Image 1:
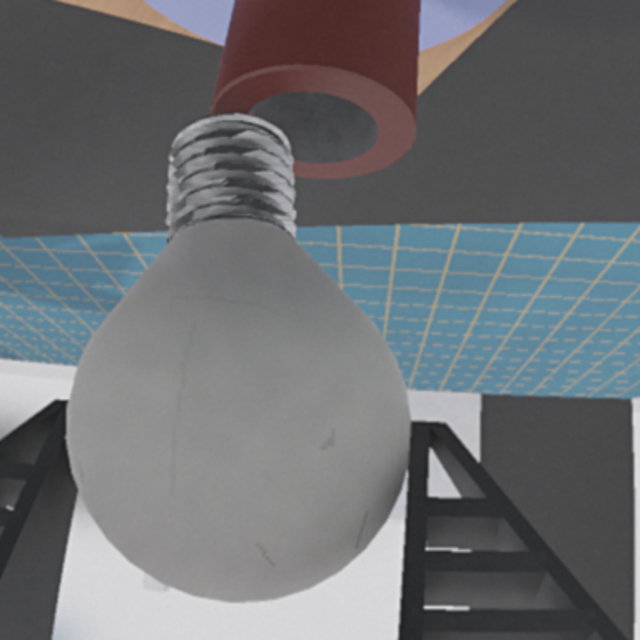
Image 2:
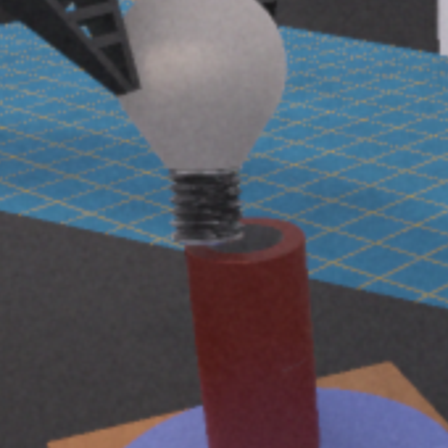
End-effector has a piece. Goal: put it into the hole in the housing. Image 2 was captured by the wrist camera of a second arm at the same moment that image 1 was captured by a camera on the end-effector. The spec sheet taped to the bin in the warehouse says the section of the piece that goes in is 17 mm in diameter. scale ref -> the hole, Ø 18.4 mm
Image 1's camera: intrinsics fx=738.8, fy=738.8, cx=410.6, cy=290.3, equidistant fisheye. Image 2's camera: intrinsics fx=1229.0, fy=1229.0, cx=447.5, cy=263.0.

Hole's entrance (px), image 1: (312,130)
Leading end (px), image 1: (231,149)
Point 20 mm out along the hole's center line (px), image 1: (297,264)
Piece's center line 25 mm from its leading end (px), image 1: (233,314)
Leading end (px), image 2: (208,238)
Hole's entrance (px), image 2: (244,238)
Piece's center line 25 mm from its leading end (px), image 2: (202,130)
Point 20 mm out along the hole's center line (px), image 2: (237,158)
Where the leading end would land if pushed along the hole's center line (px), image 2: (209,252)
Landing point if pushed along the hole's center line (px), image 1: (234,127)
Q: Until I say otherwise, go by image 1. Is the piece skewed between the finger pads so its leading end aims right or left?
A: Left
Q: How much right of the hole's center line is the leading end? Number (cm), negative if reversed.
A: -1.07
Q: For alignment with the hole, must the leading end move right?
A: Yes
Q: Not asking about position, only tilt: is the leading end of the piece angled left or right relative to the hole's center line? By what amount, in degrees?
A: 8 deg left
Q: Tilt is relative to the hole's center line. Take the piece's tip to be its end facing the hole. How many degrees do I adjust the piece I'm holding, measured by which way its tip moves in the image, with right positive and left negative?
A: 8°
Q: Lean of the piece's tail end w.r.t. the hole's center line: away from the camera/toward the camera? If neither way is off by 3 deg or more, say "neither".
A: Toward
